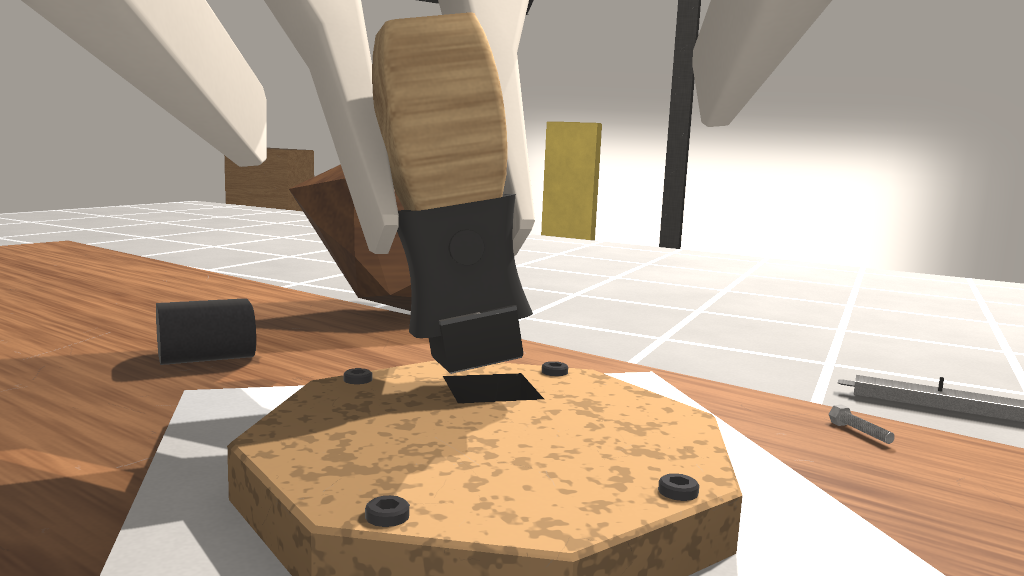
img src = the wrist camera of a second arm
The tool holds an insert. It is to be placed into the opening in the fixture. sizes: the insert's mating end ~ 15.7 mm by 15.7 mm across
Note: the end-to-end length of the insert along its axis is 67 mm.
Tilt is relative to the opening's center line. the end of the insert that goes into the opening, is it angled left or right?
right
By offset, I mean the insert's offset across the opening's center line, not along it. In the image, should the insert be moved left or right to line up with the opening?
Right
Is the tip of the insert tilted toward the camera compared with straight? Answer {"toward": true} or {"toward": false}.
{"toward": true}
